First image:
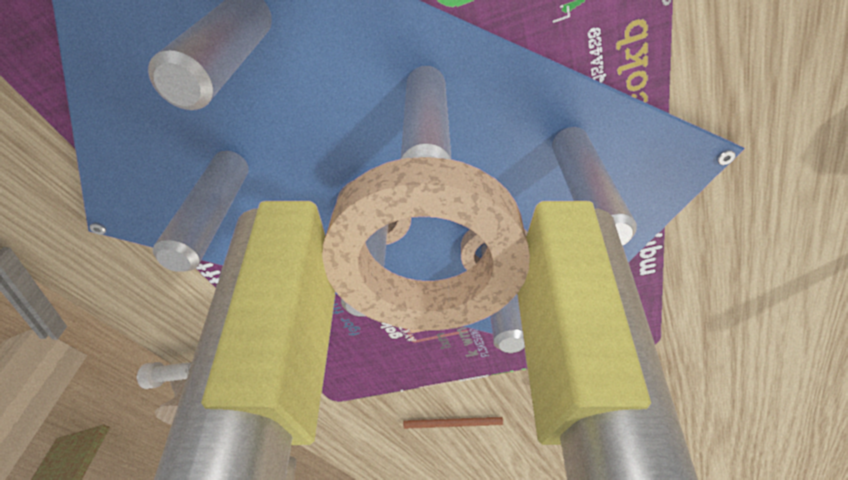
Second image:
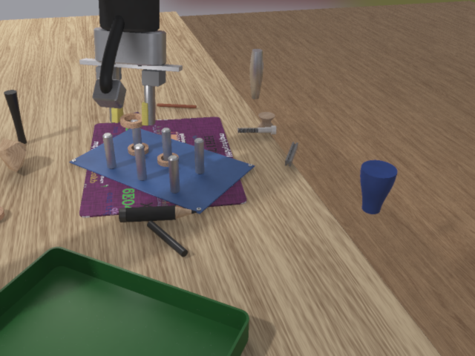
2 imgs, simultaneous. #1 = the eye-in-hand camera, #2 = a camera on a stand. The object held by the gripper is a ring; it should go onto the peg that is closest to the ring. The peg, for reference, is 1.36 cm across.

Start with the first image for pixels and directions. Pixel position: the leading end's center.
[426, 238]

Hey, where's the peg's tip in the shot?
[425, 171]

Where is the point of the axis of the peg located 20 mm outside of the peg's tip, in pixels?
[425, 220]

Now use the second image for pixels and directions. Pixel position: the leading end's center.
[132, 123]

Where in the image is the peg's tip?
[138, 145]

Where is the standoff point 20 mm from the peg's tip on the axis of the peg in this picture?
[137, 132]

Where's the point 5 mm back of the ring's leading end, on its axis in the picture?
[132, 119]

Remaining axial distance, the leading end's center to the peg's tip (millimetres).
40.0 mm

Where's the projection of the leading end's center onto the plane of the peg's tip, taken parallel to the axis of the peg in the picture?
[135, 149]

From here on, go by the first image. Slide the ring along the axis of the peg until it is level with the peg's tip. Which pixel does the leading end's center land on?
[426, 126]

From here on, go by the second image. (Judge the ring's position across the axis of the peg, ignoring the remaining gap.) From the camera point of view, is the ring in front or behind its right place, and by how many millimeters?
In front, 11.6 mm

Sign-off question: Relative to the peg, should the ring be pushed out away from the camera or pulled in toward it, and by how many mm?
Out away from the camera, 11.6 mm

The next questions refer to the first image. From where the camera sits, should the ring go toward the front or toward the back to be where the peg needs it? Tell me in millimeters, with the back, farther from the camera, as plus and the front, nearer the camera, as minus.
+12.6 mm

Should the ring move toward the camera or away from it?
away
